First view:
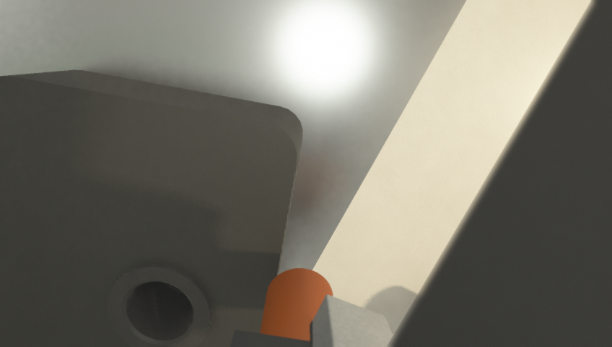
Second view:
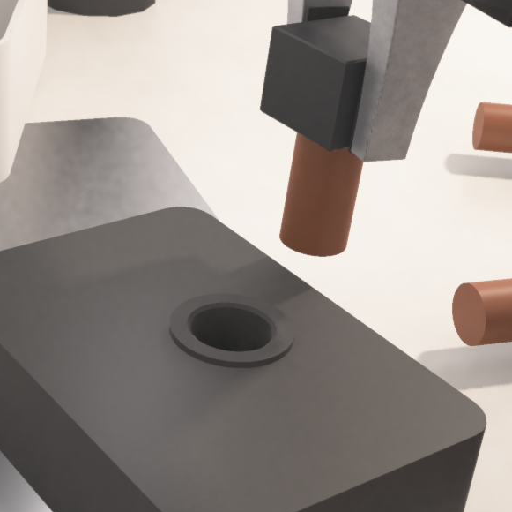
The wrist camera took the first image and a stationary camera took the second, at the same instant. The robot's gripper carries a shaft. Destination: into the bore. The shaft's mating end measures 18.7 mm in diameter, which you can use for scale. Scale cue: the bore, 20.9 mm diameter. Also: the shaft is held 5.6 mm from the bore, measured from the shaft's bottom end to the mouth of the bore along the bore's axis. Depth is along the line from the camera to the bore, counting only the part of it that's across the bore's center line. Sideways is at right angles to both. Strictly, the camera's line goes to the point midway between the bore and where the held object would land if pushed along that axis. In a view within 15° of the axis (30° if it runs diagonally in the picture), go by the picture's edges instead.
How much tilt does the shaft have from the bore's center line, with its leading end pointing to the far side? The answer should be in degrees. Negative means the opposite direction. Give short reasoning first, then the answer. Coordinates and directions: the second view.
If it were straight, the shaft would be seen about 62° from end-on
It's seen about 63° from end-on
Its rear end leans 63 - 62 = 1° to the far side, so its leading end points to the near side
=> -1

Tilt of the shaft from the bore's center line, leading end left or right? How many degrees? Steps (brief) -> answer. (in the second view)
Leading end at (312, 240)
50 mm back along its center line: (344, 68)
If it were straight, that would be at (339, 69)
The difference has a component of 5.3 px right
At about 3.94 px/mm, that's 5.3 / 3.94 = 1.3 mm
Its rear end leans asin(1.3 / 50) = 1° that way, so its leading end points left
=> Left, 1°

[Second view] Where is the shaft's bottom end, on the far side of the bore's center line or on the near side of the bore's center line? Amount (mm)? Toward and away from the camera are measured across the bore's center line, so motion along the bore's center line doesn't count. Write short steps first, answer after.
The second view: leading end at (312, 240), bore at (231, 326)
The first view: leading end at (299, 297), bore at (158, 313)
Let g be the gap along the axis, d the offset away from the second view's camera, and s the offset to the right in the second view
s ≈ 18.0 mm
In the second view it looks 26.4 mm out along the axis: 0.84 g + 0.54 d - 0.02 s = 26.4
In the first view it looks -20.9 mm out along the axis: 0.65 g - 0.72 d + 0.26 s = -20.9
Solving: g = 5.7 mm, d = 40.7 mm
=> Far side, 40.7 mm
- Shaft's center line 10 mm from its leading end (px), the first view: (299, 320)
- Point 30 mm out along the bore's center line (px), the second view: (244, 221)
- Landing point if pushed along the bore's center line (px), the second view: (310, 257)
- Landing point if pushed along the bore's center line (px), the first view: (300, 286)
